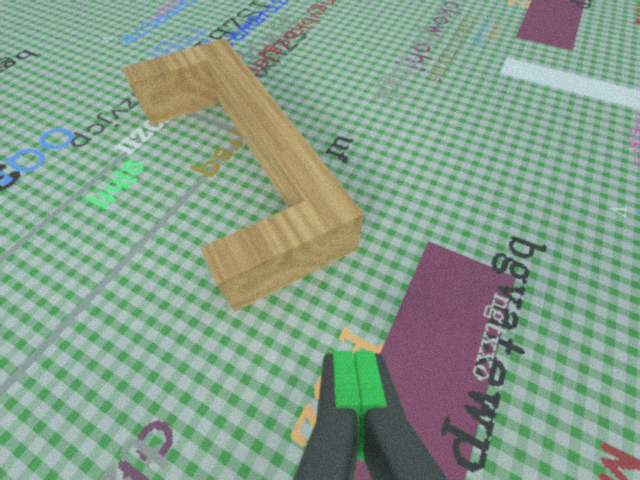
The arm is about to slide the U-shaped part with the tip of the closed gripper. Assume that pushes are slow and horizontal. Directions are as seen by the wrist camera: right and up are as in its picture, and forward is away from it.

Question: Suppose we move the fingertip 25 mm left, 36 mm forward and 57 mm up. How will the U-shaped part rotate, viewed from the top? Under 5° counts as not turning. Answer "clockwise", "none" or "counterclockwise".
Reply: none
